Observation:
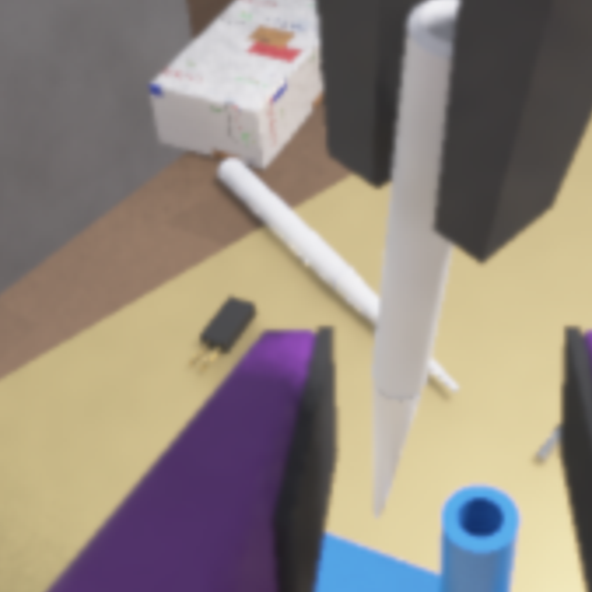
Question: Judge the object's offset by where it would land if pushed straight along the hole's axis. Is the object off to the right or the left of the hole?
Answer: It's off to the left.
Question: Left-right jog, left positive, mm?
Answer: -17.5 mm
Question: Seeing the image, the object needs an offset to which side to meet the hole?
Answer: The right
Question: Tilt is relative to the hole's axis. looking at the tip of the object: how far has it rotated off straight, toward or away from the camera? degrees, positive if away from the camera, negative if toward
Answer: +13°
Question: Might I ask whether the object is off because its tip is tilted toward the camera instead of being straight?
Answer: No
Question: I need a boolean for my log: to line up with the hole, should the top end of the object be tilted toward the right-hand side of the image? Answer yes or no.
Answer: no
